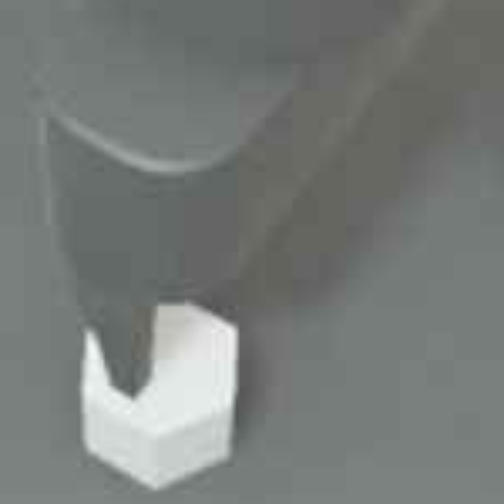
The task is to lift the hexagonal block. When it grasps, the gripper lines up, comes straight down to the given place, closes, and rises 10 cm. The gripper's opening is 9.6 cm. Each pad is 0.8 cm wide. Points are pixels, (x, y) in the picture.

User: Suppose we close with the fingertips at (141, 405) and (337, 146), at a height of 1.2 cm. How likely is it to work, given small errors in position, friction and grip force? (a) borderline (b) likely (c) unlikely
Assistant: c
